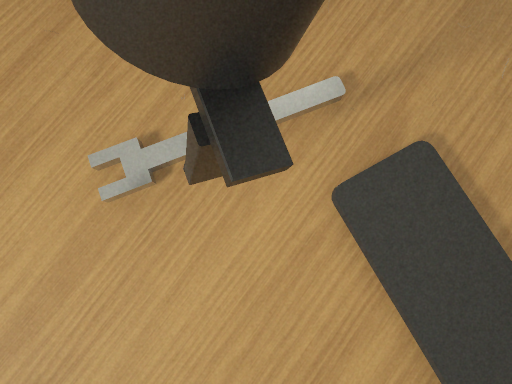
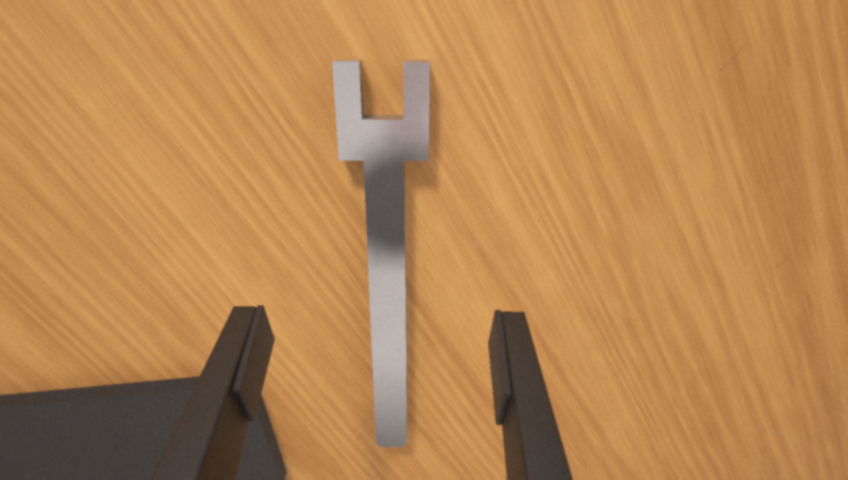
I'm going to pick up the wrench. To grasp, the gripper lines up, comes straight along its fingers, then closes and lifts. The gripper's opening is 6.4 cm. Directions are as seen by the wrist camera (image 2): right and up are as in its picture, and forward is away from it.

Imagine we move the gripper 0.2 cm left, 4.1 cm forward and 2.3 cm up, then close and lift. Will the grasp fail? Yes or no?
No

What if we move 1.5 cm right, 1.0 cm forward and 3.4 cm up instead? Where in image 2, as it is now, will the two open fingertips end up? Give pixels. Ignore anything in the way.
(329, 205) and (535, 210)

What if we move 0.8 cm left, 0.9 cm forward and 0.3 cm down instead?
(254, 327) and (462, 331)

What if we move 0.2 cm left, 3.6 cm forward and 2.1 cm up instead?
(294, 248) and (471, 252)

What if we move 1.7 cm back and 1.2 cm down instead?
(250, 380) and (499, 385)
